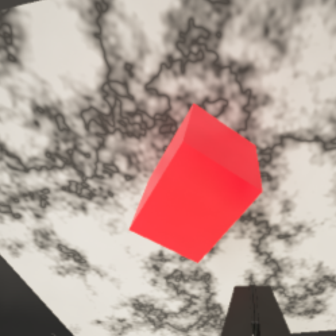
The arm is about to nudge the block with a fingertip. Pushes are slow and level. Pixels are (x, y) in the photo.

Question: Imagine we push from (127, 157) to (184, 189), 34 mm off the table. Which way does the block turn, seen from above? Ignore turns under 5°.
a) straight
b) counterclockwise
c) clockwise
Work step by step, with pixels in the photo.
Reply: In the photo, it goes mostly right.
The center of mass is at (196, 185). Projected to the push's height, it's at (194, 194).
The push's line passes through the center of mass.
Pushing right, through the center of mass, slides it with almost no turn.
Answer: a
